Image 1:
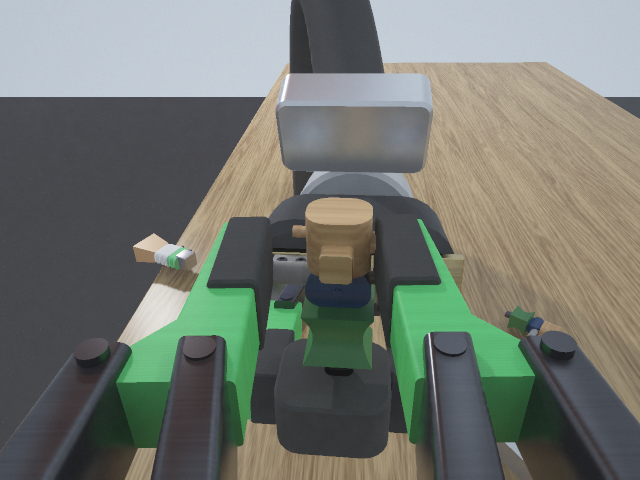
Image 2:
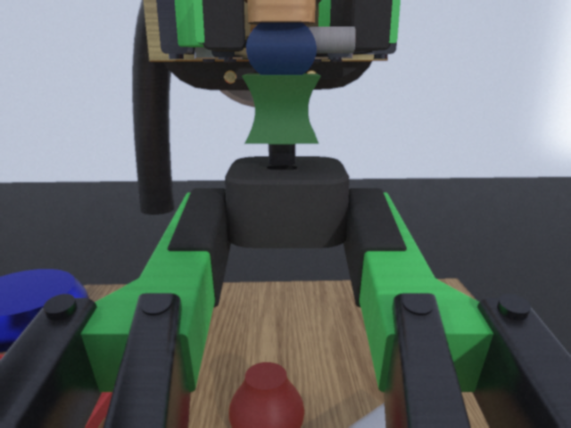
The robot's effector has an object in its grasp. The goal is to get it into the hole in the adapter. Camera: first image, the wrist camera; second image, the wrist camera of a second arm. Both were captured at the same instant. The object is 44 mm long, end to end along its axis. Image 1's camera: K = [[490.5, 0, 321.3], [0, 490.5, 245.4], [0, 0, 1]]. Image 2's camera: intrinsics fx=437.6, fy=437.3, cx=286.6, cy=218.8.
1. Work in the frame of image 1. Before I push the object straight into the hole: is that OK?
Yes. It's lined up and straight, so slide it straight in.

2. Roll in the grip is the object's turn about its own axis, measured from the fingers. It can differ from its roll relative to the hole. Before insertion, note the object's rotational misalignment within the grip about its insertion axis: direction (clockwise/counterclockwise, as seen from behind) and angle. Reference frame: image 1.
Clockwise, 6°

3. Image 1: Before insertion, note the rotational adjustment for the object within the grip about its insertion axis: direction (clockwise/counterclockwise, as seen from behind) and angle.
Counterclockwise, 6°
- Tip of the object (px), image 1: (338, 364)
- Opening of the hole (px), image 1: (339, 369)
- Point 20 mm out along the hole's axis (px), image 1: (339, 306)
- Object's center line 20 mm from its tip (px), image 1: (339, 301)
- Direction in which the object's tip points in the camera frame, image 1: [0.02, 0.87, 0.49]
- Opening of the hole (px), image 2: (281, 167)
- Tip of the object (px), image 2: (282, 163)
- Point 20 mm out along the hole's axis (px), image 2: (281, 81)
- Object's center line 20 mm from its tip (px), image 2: (281, 76)
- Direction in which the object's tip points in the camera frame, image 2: [0.00, 0.94, 0.35]
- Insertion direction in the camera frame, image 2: [0.00, 0.94, 0.35]
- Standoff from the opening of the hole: 1.2 mm
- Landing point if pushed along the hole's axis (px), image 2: (282, 168)
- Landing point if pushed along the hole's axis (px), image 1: (338, 368)
